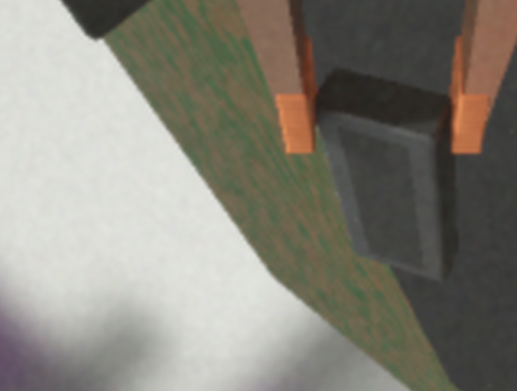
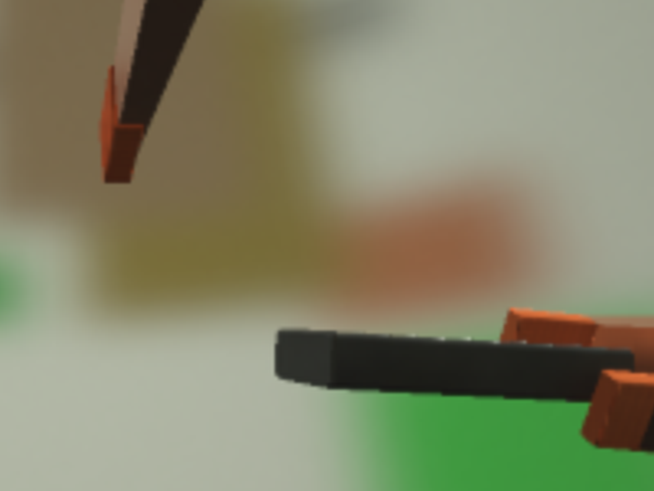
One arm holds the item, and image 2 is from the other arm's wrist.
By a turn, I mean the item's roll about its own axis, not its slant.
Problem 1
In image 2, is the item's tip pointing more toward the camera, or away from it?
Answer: toward
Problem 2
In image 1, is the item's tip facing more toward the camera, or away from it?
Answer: away
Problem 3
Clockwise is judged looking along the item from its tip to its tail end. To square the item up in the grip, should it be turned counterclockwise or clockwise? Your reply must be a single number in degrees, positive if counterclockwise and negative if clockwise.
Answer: -22.0
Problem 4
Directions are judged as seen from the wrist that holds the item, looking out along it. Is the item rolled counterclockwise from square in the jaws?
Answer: no
